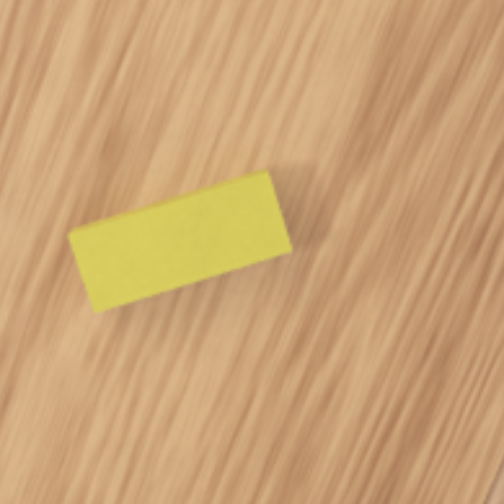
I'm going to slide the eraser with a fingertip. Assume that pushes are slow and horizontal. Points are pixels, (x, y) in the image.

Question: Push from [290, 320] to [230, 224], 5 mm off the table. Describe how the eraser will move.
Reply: It slides, and turns counterclockwise by about 25° (seen from above).
